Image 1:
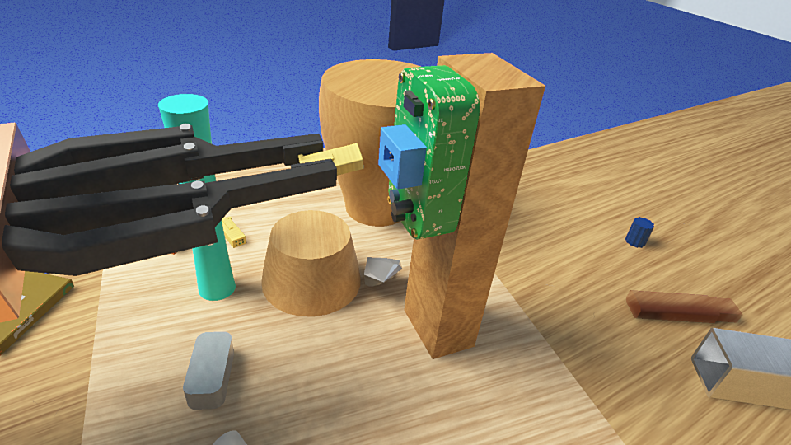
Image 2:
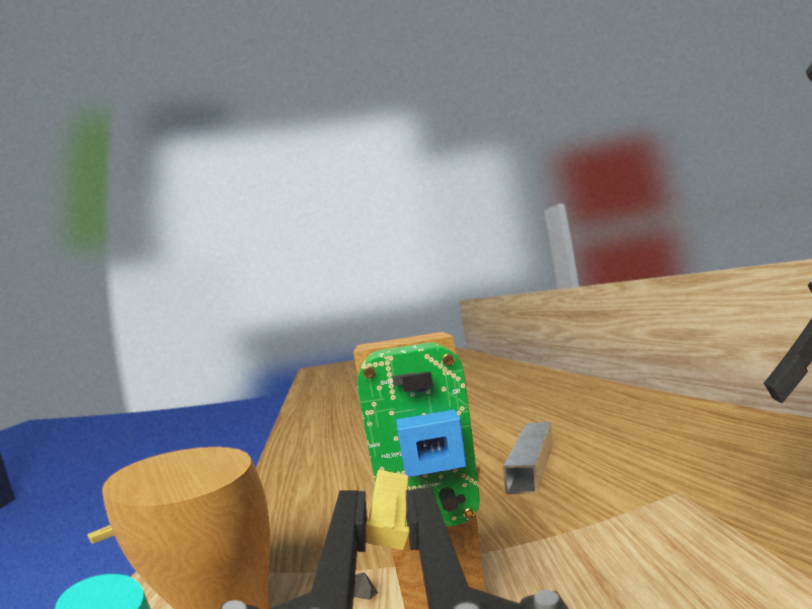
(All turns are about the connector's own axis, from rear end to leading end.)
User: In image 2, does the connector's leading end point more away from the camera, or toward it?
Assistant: Away

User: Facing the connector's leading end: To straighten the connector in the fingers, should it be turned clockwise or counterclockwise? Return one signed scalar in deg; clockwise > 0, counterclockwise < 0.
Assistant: 12

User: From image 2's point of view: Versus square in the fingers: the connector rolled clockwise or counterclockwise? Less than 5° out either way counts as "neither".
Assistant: Clockwise
